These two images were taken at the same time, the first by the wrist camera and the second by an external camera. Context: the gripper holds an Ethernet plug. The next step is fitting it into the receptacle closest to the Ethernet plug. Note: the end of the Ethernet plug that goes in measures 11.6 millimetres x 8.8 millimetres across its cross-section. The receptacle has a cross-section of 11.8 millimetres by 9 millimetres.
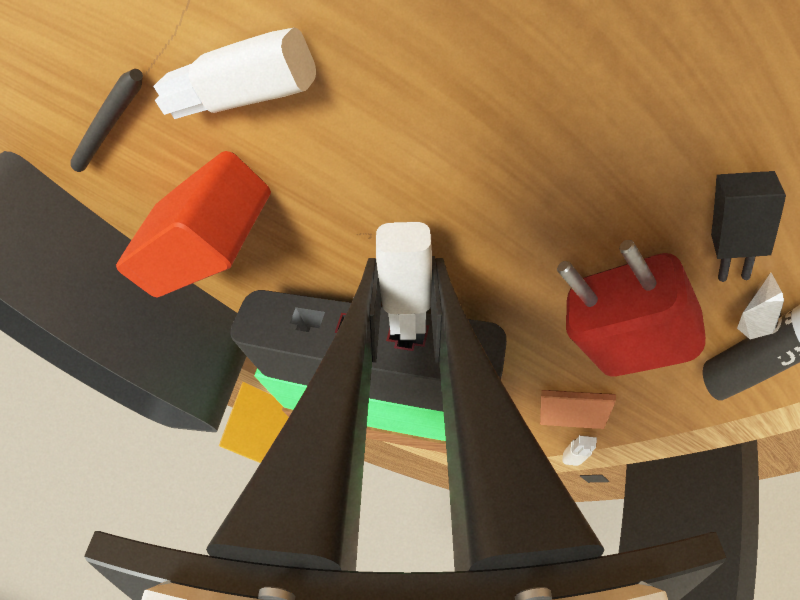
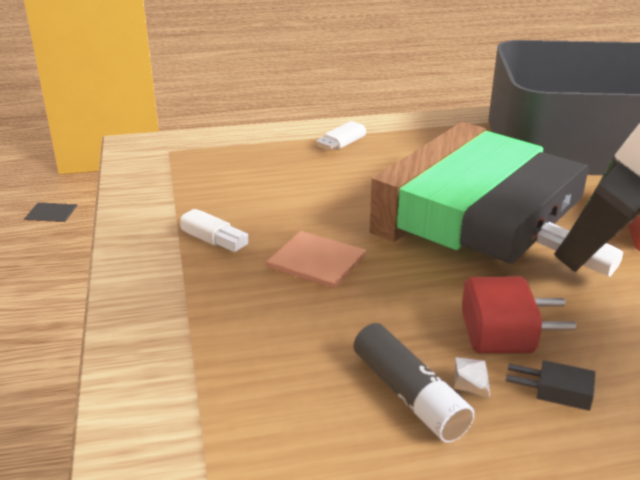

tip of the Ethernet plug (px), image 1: [407, 325]
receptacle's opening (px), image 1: [407, 333]
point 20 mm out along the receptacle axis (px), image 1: [401, 301]
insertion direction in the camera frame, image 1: [0.11, 0.55, 0.83]
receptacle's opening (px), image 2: [538, 228]
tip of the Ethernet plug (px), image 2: [542, 232]
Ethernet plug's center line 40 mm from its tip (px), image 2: [610, 261]
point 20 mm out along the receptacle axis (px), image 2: [572, 240]
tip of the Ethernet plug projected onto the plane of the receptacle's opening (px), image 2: [538, 230]
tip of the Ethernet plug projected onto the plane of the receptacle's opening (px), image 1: [408, 329]
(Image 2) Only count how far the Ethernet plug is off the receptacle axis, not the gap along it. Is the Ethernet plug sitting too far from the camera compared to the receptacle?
Yes
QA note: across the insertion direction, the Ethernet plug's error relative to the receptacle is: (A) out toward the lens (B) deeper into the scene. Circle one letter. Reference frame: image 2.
B
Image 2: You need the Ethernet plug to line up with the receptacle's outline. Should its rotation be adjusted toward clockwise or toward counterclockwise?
It should be adjusted toward clockwise.
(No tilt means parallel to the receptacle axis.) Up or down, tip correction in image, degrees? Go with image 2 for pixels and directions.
Down 4.4°
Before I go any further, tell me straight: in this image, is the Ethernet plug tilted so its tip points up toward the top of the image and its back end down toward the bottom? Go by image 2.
Yes
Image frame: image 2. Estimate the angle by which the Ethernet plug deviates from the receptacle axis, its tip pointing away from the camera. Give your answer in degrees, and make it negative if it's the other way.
1.0
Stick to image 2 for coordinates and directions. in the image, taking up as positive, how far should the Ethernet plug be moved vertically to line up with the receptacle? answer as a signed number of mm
+1.2 mm
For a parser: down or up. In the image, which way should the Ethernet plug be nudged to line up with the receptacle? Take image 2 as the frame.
up
